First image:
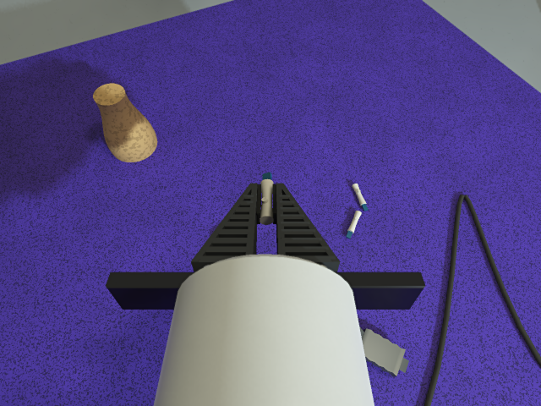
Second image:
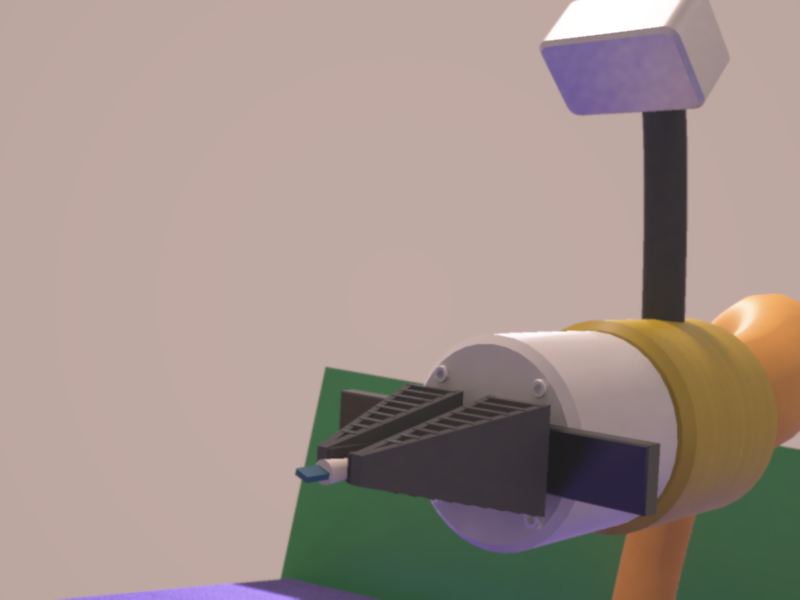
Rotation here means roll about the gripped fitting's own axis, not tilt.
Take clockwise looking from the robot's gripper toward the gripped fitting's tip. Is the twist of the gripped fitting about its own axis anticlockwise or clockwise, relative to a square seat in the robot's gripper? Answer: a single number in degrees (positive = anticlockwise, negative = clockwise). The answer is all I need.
18
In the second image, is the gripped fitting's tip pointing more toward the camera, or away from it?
Toward
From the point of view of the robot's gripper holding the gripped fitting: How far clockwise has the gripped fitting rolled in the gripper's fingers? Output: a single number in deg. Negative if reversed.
-18
